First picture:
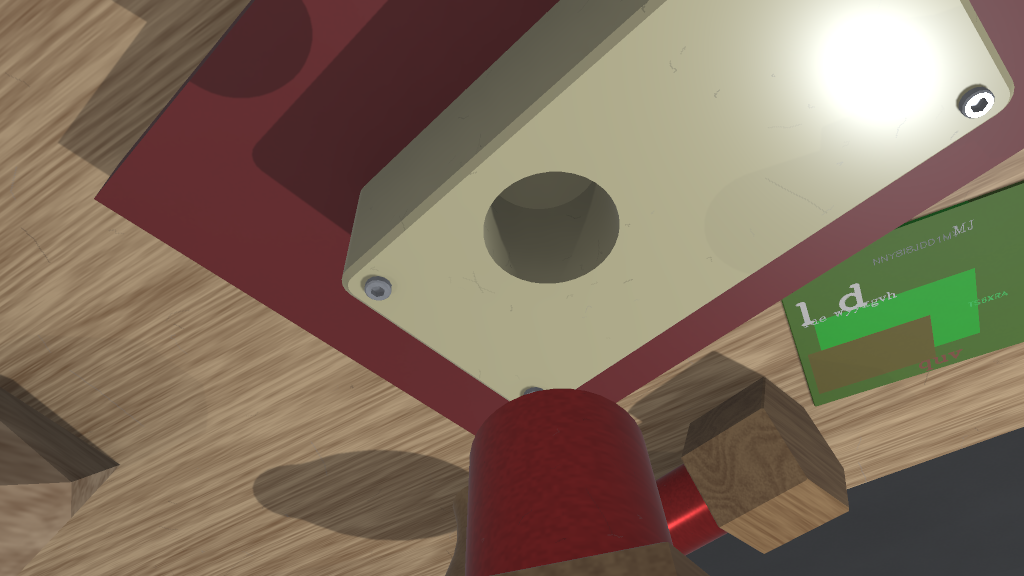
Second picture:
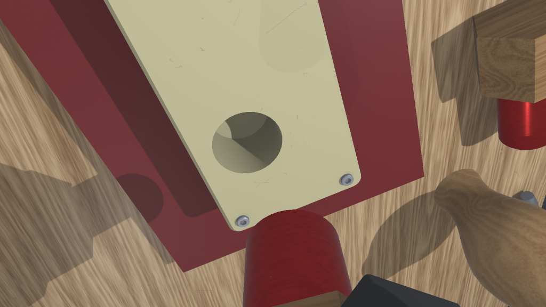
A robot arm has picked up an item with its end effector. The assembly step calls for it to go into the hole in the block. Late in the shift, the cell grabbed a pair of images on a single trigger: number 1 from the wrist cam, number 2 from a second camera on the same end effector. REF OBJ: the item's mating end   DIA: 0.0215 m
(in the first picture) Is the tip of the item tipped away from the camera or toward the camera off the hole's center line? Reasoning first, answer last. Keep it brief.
Tip at [556, 449]
10 mm back along its center line: [563, 508]
If it were straight, that would be at [564, 520]
The difference has a component of 10.0 px toward the camera
At about 5.06 px/mm, that's 10.0 / 5.06 = 2.0 mm
Its tail end leans asin(2.0 / 10) = 12° that way, so its tip points away from the camera
Answer: away
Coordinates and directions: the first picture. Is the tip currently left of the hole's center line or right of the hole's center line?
left
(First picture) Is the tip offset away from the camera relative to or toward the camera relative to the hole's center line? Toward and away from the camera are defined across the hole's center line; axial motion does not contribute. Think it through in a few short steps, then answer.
The first picture: tip at [556, 449], hole at [551, 230]
The second picture: tip at [292, 241], hole at [247, 143]
Let g be the gap along the axis, d the offset away from the first picture's camera, and s the offset to the right in the first picture
s ≈ -3.0 mm
In the first picture it looks 26.9 mm out along the axis: 0.58 g + 0.81 d + 0.02 s = 26.9
In the second picture it looks 3.1 mm across the axis (right is positive): 0.86 d + 0.52 s = 3.1
Solving: g = 38.9 mm, d = 5.4 mm
Answer: away
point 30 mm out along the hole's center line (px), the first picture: [570, 366]
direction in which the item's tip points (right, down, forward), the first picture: [-0.02, -0.47, 0.88]
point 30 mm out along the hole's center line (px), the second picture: [267, 205]
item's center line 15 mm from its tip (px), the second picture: [297, 291]
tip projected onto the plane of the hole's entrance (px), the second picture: [261, 155]
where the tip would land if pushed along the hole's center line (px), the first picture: [536, 260]
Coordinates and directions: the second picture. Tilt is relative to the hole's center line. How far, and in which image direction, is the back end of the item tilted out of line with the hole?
9° to the left
